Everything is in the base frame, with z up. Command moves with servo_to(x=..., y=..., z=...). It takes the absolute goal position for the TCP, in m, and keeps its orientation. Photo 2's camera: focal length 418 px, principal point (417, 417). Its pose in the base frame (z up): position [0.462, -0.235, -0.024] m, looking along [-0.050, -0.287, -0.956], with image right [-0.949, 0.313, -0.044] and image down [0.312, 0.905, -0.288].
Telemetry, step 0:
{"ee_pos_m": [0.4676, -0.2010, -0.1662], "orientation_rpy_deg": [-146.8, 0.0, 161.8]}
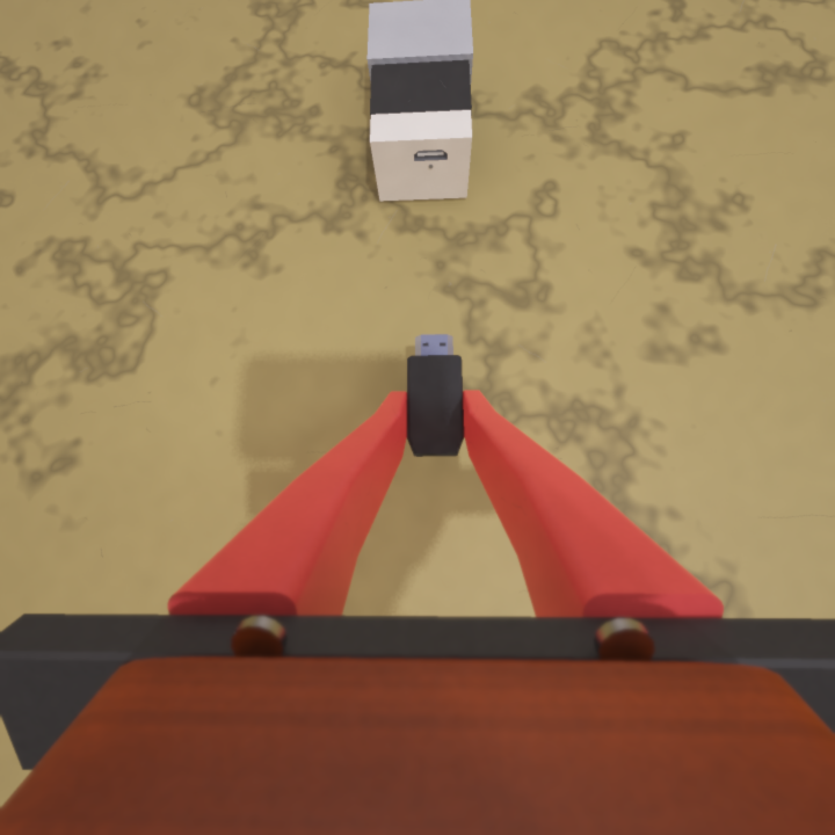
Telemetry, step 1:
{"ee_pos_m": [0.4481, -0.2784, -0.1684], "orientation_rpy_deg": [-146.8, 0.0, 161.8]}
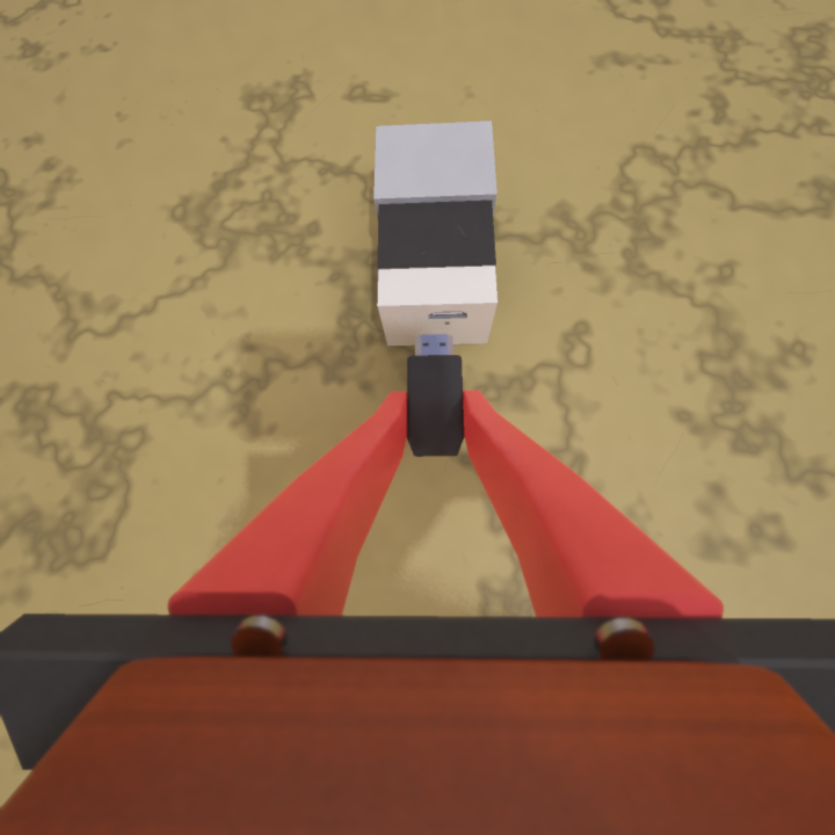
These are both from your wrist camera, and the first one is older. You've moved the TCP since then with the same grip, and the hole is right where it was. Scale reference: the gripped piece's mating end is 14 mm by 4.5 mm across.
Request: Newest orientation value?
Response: [-146.8, 0.0, 161.8]
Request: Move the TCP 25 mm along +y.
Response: servo_to(x=0.4481, y=-0.2534, z=-0.1684)
